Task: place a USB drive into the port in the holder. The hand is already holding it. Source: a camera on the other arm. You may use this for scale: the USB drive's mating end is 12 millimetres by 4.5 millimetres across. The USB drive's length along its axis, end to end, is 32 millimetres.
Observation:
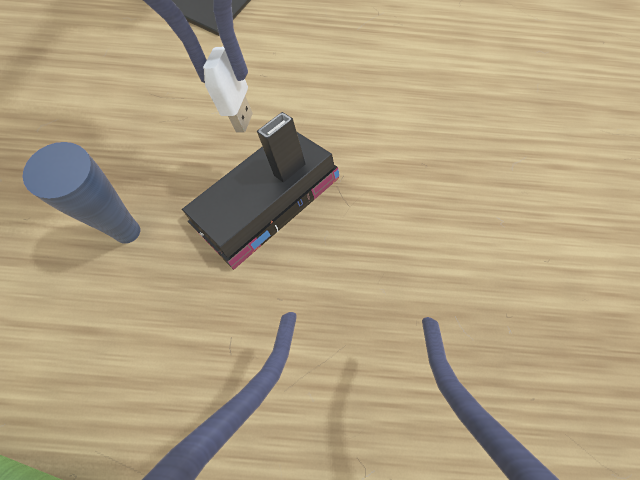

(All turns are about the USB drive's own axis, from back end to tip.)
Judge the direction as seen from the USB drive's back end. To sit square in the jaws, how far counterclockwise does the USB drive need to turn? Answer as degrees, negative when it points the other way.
12
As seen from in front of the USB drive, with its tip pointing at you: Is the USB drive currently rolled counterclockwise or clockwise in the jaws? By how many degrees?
12° counterclockwise
